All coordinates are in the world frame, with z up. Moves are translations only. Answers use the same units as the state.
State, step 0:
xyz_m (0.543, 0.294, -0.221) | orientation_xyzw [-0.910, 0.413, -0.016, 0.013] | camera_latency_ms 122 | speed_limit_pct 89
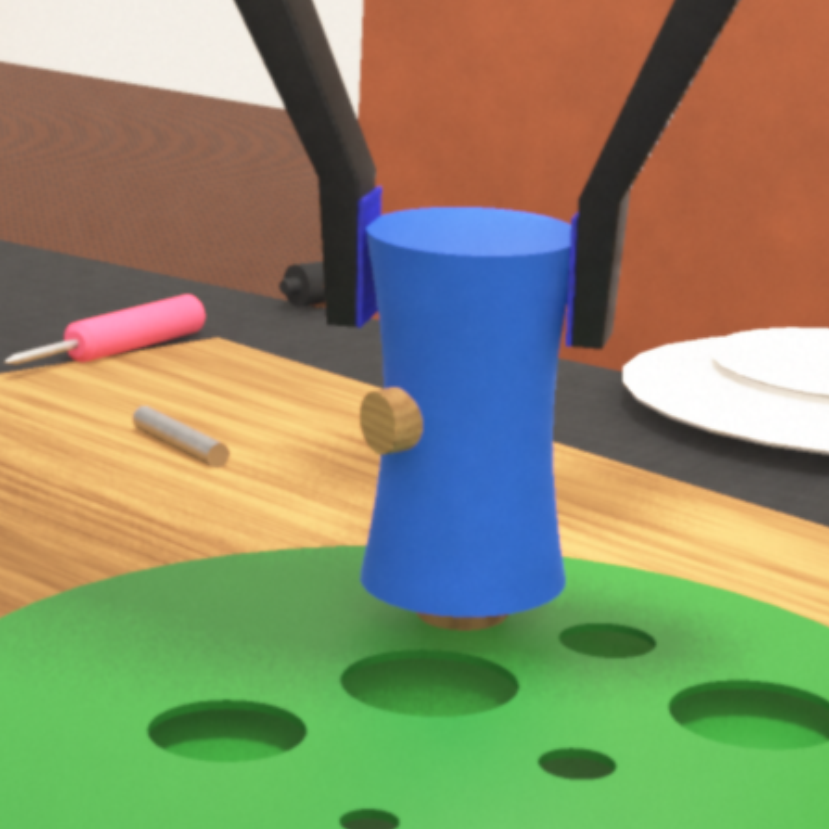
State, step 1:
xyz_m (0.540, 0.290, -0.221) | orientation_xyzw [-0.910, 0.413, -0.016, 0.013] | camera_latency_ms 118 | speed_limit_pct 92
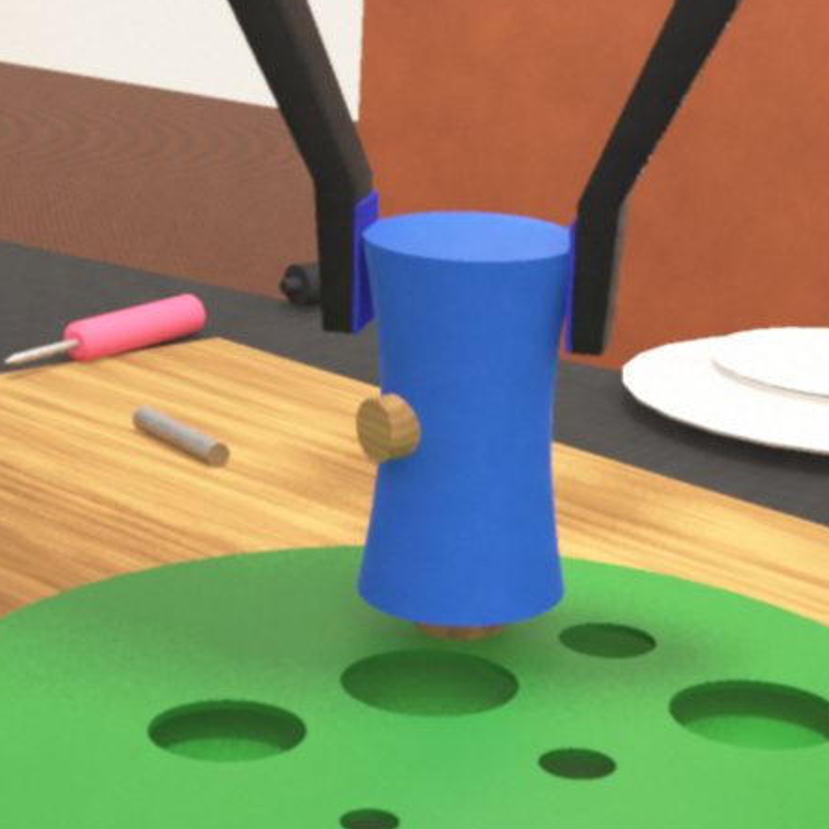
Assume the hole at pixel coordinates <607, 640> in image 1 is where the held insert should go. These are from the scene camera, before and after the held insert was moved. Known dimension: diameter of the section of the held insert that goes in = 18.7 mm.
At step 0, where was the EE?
(0.543, 0.294, -0.221)
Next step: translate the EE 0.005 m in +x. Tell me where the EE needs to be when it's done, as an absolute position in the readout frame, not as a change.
(0.545, 0.290, -0.221)
